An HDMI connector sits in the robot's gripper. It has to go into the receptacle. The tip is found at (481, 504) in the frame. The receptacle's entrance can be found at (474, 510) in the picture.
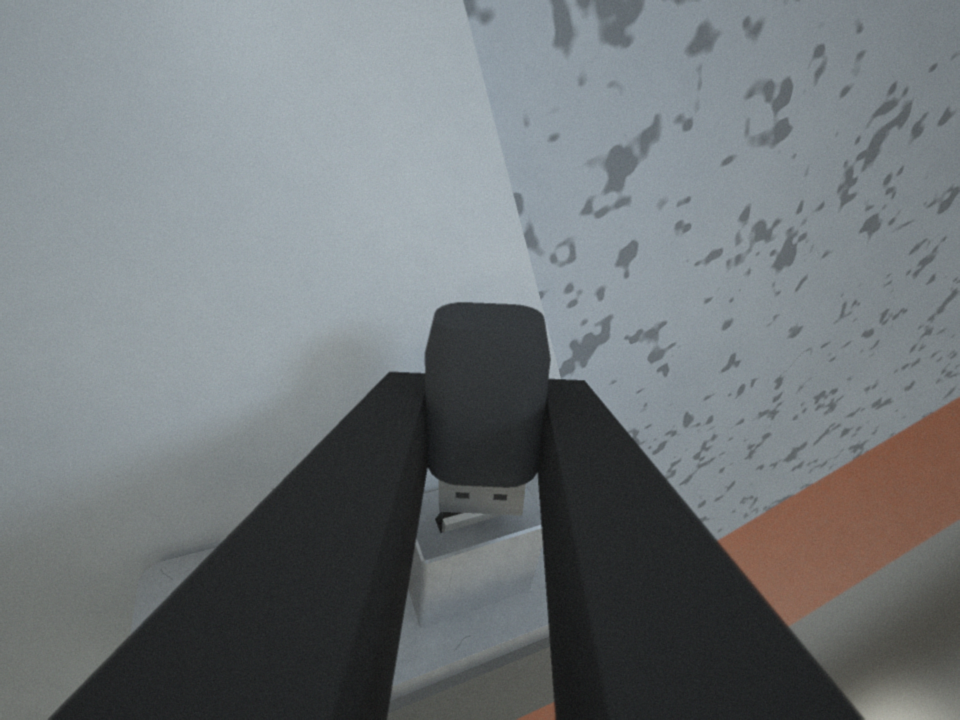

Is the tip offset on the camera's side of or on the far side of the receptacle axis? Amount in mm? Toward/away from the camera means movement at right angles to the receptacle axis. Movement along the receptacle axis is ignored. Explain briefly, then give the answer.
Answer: Tip at (481, 504), receptacle at (474, 510)
Gap along the axis ≈ 1.9 mm
Pushed straight in, it lands at (480, 511)
Its miss has a component of 0.3 px towards the camera
Scale that way ≈ 4.76 px/mm
Offset = 0.3 / 4.76 = 0.1 mm
Final answer: 0.1 mm to the camera's side

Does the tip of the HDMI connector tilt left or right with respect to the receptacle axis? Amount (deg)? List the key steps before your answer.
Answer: Tip at (481, 504)
30 mm back along its center line: (487, 352)
If it were straight, that would be at (500, 363)
The difference has a component of 14.5 px left
At about 7.23 px/mm, that's 14.5 / 7.23 = 2.0 mm
Its tail end leans asin(2.0 / 30) = 4° that way, so its tip points right
Final answer: 4° right

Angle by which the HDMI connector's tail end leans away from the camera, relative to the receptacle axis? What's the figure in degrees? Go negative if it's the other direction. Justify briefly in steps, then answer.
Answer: Tip at (481, 504)
30 mm back along its center line: (487, 352)
If it were straight, that would be at (500, 363)
The difference has a component of 10.5 px away from the camera
At about 4.12 px/mm, that's 10.5 / 4.12 = 2.5 mm
Its tail end leans asin(2.5 / 30) = 5° that way, so its tip points towards the camera
Final answer: +5

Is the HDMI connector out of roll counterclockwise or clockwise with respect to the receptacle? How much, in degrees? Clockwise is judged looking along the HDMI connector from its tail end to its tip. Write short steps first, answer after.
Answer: Across its tip, its midline runs from (440, 502) to (521, 506)
Matched to the receptacle, that would run from (442, 515) to (517, 493)
So it's rolled about 25° clockwise
Final answer: 25° clockwise

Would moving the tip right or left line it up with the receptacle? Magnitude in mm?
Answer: 0.9 mm left

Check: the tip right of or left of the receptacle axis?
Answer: Right
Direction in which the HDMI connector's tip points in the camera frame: [-0.03, 0.86, 0.50]
